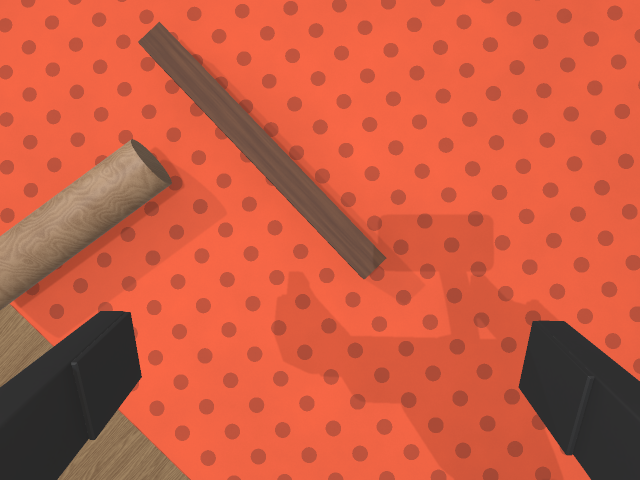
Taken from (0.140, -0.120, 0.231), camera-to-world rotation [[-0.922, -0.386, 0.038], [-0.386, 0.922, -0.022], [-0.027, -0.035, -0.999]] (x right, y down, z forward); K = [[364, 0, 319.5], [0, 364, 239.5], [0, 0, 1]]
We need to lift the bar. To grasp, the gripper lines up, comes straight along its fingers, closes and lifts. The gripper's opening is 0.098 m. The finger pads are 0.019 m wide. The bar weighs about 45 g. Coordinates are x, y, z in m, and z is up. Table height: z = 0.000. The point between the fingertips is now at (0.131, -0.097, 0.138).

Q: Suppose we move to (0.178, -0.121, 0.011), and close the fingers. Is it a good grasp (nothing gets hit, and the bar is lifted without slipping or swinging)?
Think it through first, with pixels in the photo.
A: Open fingertips: (193, 226) and (354, 229)
Their height above the table: 0.011 m
Way in: a finger hits the bar at (368, 253).
Answer: No.

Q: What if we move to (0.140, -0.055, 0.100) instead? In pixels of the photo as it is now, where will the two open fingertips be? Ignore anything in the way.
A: (122, 420) and (397, 428)

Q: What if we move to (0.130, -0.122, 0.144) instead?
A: (170, 259) and (585, 267)
